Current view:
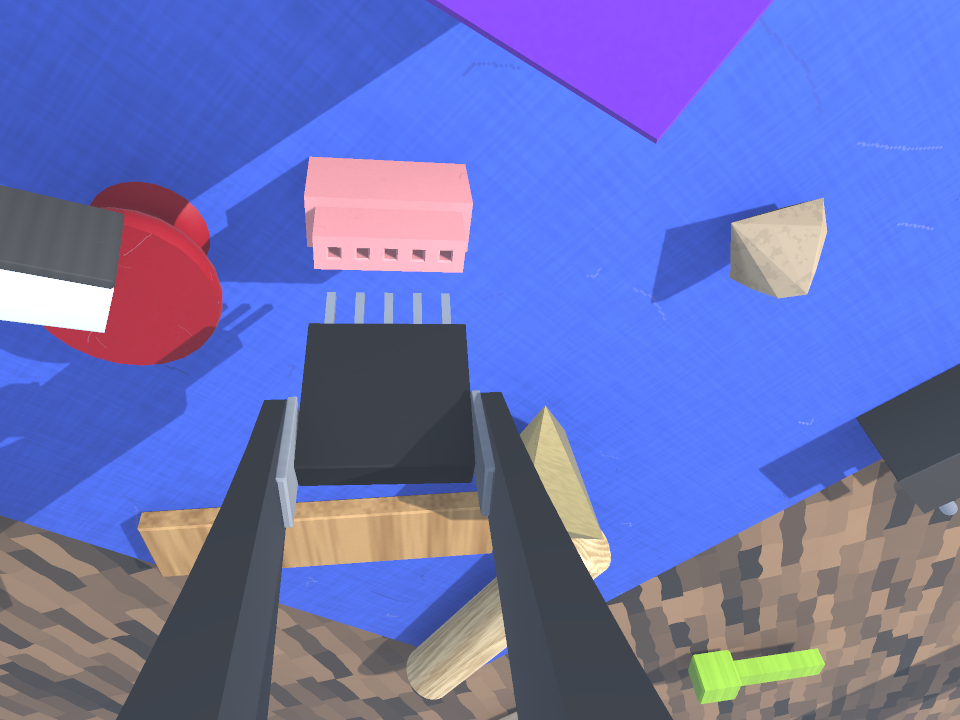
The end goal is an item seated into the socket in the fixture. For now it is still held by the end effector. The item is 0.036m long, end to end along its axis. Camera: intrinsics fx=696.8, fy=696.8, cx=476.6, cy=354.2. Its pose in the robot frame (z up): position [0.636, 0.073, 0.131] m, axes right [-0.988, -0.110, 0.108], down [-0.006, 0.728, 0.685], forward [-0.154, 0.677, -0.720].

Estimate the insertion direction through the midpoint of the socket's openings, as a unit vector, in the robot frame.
[0.00, 0.00, -1.00]
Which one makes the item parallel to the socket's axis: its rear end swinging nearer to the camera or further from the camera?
Nearer
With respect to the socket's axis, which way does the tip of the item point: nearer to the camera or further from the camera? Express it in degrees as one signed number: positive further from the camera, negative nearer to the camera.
-9.7
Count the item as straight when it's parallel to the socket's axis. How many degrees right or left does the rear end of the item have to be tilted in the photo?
1.9° right.
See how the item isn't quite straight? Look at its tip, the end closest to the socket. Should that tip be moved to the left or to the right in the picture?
Left
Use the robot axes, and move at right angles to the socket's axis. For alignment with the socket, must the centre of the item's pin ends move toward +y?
No
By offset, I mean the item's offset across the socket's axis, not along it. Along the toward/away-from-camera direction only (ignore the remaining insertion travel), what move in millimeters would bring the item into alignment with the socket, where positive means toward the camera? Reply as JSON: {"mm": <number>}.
{"mm": 4.3}
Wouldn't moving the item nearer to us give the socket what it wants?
Yes
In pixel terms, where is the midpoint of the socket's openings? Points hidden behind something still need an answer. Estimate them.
(390, 255)
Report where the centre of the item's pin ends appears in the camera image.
(388, 295)
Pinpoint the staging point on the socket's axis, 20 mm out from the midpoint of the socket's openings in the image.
(392, 326)
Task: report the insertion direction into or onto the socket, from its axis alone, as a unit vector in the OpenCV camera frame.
[-0.11, -0.69, 0.72]
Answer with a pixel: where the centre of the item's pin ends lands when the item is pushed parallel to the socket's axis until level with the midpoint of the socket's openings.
(388, 273)
